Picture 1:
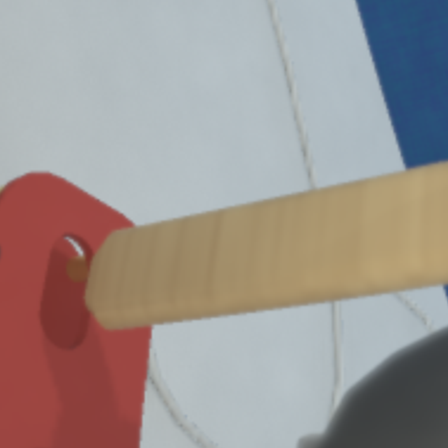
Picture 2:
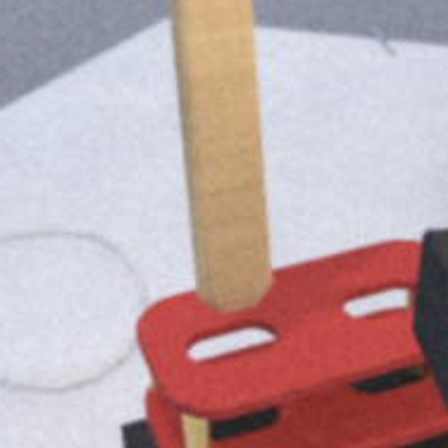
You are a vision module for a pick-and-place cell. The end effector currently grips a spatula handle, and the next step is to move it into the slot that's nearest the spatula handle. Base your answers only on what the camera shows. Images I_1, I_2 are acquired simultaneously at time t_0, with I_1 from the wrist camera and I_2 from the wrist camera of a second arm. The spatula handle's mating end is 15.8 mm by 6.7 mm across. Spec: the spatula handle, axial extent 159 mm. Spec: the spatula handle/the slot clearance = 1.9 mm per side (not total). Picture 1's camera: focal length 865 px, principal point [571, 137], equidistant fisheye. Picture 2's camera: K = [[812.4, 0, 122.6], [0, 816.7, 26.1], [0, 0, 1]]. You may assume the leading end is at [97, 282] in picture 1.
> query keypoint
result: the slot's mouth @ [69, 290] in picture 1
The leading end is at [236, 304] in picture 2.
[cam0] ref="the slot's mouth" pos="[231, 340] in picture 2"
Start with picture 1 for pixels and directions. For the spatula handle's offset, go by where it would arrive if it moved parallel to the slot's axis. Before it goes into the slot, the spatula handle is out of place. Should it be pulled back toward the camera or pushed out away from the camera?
Pushed out
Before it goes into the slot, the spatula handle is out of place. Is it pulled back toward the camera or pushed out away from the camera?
Pulled back
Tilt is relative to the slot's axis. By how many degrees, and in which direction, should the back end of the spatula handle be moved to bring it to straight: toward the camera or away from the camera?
3°, toward the camera
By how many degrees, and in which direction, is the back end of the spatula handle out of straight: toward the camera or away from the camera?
3°, away from the camera
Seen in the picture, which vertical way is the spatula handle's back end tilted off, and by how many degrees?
Down, 2°
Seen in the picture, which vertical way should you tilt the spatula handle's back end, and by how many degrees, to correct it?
Up, 2°
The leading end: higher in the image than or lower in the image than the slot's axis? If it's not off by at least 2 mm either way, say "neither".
neither
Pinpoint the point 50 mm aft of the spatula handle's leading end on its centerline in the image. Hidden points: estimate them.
[375, 234]
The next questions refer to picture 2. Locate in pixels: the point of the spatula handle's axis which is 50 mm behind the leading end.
[216, 68]
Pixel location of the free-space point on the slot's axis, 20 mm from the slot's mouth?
[225, 256]
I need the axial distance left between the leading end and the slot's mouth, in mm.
9.9 mm
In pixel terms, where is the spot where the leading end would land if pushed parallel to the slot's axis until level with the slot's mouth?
[238, 345]
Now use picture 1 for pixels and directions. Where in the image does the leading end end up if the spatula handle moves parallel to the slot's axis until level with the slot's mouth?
[59, 290]
